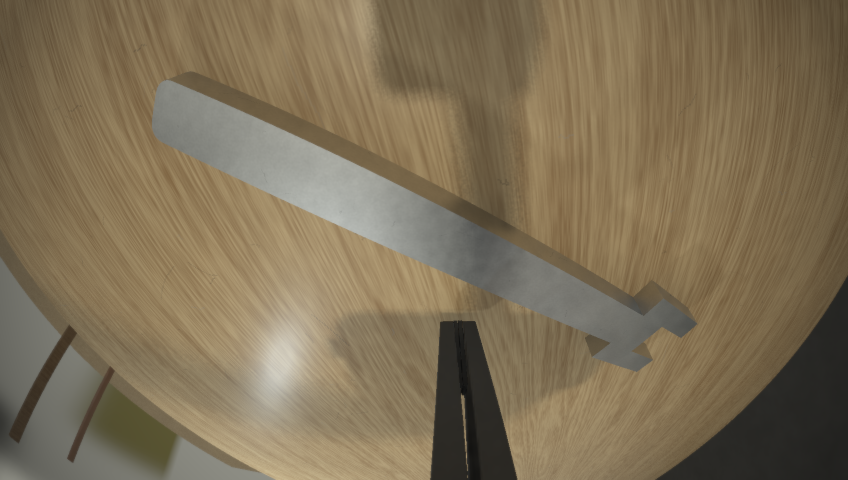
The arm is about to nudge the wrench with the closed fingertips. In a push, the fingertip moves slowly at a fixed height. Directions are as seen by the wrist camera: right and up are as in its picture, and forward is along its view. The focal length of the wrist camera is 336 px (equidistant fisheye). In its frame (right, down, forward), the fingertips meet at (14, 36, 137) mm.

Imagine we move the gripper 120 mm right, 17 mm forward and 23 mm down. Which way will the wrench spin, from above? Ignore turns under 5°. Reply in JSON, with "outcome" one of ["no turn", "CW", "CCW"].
{"outcome": "CCW"}

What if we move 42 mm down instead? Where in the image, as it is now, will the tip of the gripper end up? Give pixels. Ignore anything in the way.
(454, 412)

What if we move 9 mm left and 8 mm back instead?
(436, 331)
